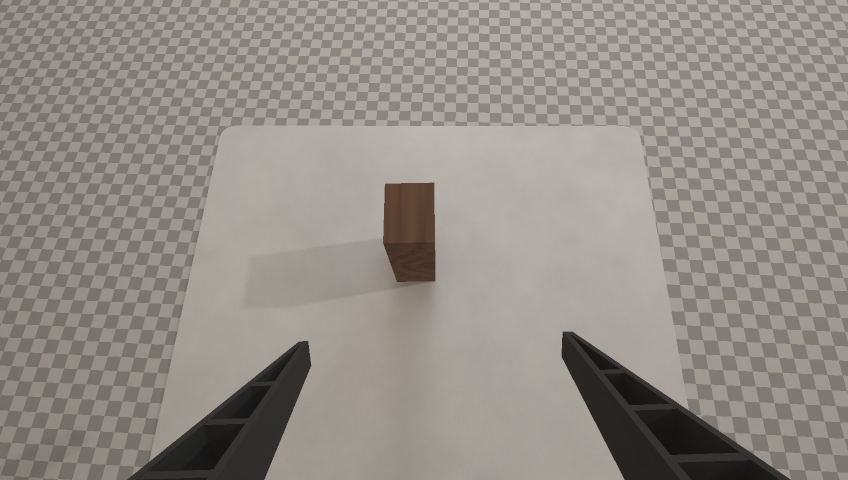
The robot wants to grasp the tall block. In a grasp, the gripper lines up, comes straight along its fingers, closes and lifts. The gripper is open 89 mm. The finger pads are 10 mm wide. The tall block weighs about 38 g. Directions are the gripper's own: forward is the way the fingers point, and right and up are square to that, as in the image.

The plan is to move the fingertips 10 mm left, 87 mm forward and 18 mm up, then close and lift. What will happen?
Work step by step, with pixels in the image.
Open fingertips: (330, 241) and (494, 234)
Their height above the table: 56 mm
Way in: clear.
The fingers overlap it by 23 mm from their tips.
Width at the pads: 25 mm
Once gripped, the pads press on it head-on.
Weight: about 38 g
Center of mass: (413, 238)
The pads can hold that.
Answer: It's held firmly, and lifts cleanly.

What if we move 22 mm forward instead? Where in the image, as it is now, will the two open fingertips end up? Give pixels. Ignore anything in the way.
(324, 325) and (544, 316)

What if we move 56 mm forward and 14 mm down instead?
(343, 318) and (525, 312)

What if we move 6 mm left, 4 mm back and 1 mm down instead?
(290, 361) and (549, 352)

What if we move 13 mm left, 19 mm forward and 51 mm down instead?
(304, 439) and (512, 432)
